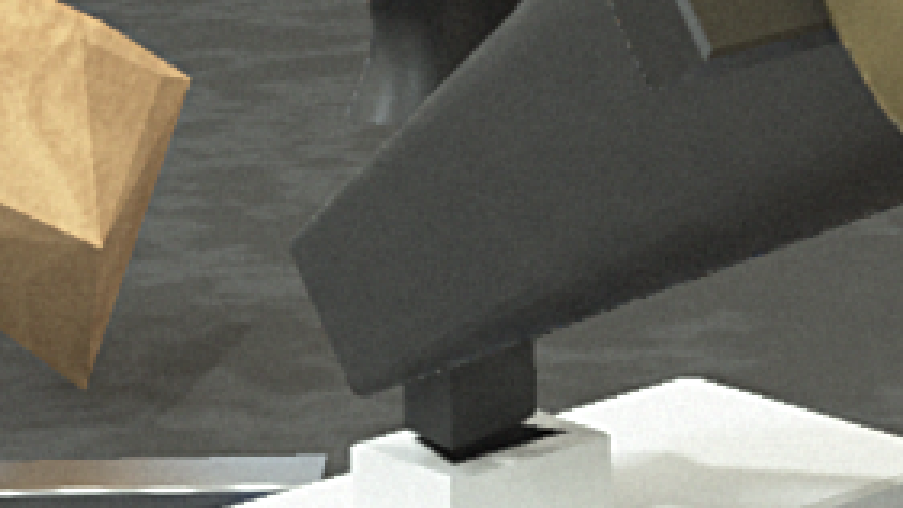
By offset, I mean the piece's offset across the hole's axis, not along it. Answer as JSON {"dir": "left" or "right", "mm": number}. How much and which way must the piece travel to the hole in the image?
{"dir": "right", "mm": 1.8}

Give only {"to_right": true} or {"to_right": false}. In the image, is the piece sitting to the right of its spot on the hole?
{"to_right": false}
